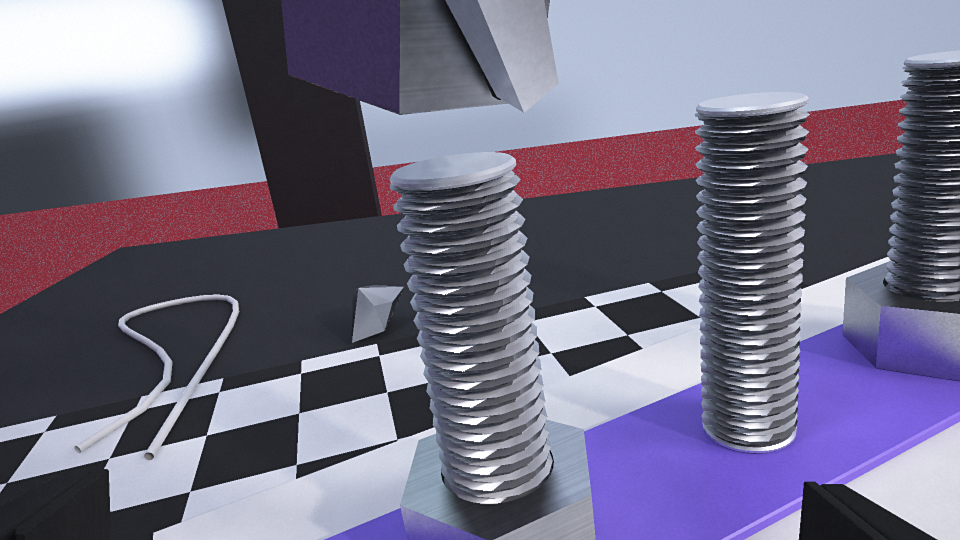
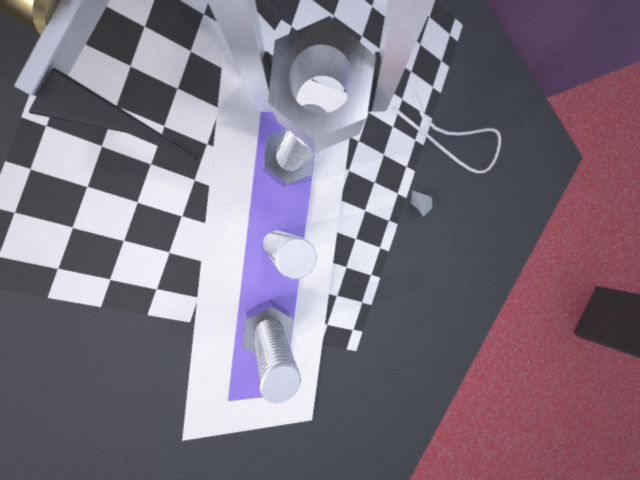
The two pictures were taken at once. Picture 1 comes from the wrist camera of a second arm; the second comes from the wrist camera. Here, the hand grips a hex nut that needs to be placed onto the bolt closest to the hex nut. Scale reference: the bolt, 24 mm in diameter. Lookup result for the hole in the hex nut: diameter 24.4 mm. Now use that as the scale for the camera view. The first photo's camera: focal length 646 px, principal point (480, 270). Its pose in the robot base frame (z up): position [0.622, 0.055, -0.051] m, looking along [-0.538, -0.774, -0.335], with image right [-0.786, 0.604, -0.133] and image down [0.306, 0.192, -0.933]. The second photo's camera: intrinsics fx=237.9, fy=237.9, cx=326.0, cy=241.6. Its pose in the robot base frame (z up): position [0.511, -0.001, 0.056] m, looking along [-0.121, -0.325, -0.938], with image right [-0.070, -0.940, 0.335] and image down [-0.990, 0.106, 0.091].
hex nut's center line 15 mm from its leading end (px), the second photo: (321, 87)
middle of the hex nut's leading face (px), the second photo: (322, 103)
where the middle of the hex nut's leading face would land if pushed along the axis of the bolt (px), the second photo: (311, 118)
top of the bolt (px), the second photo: (314, 125)
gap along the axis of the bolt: 18 mm
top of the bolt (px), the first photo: (452, 164)
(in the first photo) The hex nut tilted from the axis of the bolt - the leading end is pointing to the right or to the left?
left
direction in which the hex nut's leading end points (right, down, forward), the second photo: [0.00, -0.12, 0.99]
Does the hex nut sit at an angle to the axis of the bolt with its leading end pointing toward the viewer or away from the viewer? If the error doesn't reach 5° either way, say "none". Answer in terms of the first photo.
away
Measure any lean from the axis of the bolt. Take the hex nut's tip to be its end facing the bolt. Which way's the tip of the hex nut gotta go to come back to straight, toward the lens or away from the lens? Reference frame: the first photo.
Toward
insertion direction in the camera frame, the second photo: [-0.33, -0.09, 0.94]
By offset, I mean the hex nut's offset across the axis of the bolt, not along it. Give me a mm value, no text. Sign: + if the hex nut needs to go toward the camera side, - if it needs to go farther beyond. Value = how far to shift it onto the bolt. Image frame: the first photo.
-3
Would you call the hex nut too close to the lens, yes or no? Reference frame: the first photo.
Yes
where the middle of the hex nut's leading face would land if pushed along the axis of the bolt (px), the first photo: (438, 169)
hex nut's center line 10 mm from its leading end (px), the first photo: (424, 3)
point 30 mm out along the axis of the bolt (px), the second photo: (334, 99)
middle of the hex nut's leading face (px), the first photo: (422, 66)
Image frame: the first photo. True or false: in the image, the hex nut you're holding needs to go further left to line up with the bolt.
False
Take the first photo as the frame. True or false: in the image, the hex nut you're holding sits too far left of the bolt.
True
